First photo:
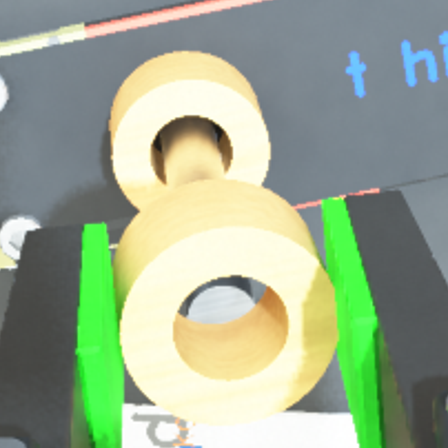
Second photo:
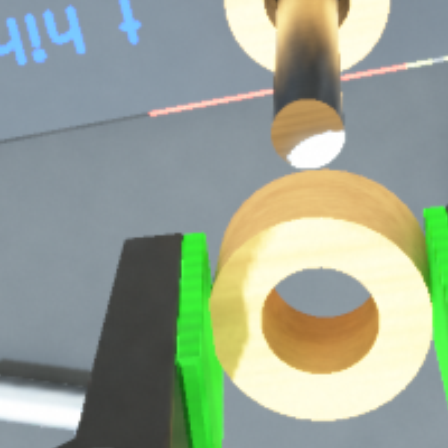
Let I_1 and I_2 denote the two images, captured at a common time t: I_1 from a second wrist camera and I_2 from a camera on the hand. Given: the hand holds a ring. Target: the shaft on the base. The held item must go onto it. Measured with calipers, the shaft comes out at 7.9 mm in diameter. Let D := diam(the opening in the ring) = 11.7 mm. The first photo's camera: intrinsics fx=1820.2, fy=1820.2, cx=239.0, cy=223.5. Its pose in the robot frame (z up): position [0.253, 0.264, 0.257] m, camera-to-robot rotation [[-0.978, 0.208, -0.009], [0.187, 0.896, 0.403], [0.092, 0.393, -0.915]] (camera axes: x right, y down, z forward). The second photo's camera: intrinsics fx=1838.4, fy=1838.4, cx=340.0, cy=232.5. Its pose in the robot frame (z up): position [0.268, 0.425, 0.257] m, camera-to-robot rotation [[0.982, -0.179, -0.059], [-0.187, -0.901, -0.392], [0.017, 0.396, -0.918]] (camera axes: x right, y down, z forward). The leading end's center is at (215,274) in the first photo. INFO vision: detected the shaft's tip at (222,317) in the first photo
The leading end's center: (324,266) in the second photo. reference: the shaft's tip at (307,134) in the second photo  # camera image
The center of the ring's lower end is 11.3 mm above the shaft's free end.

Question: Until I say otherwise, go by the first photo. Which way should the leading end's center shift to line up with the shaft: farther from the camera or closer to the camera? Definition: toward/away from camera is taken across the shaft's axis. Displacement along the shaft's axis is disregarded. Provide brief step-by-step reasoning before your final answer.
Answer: The first photo: leading end at (215,274), shaft at (222,317)
The second photo: leading end at (324,266), shaft at (307,134)
Let g be the gap along the axis, d the offset away from the first photo's camera, and s the offset to the right in the first photo
s ≈ 0.1 mm
In the first photo it looks -4.6 mm out along the axis: 0.45 g + 0.89 d = -4.6
In the second photo it looks 13.9 mm out along the axis: 0.35 g - 0.92 d + 0.16 s = 13.9
Solving: g = 11.2 mm, d = -10.8 mm
So: farther
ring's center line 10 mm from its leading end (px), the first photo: (227,315)
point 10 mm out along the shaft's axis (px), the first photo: (230,357)
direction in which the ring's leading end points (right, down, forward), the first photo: [-0.14, -0.39, 0.91]
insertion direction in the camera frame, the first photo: [-0.09, -0.39, 0.91]
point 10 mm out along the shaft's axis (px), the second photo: (307,167)
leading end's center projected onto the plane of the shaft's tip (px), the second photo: (323,224)
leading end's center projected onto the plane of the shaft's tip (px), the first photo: (206,232)
